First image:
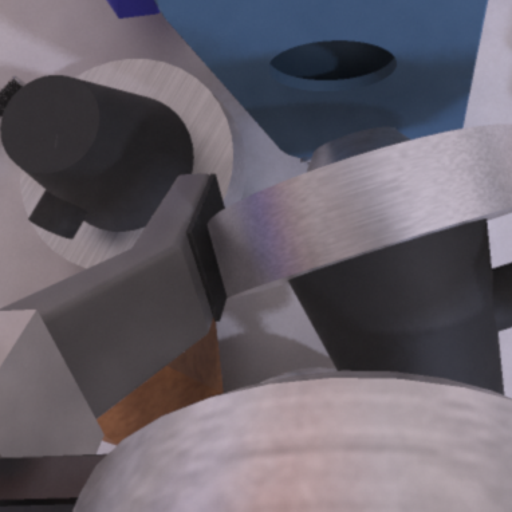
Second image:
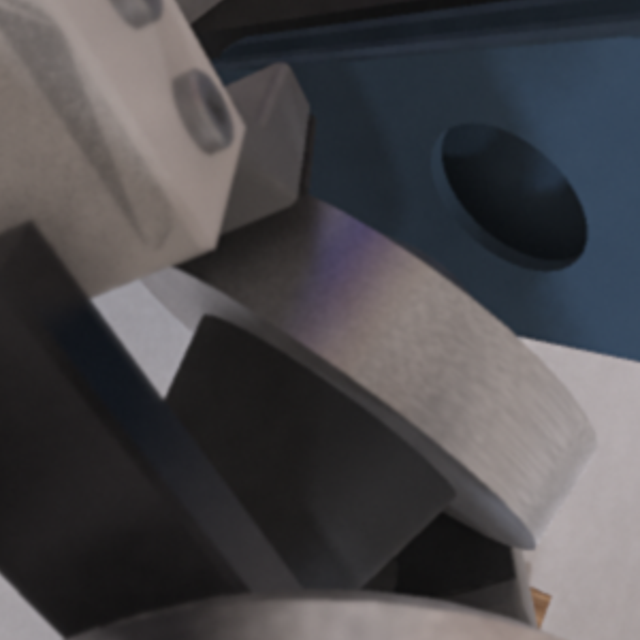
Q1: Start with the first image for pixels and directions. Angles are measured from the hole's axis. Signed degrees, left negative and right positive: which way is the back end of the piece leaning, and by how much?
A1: +13°

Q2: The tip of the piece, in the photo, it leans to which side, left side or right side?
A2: left

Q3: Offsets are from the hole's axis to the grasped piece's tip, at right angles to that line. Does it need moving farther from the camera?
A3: No.

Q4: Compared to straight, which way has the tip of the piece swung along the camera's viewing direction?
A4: Toward the camera

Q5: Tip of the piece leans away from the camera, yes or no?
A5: No

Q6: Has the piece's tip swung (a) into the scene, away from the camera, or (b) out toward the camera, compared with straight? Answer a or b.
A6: b

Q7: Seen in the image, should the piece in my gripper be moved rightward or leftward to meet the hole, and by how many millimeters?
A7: Leftward, 3.0 mm
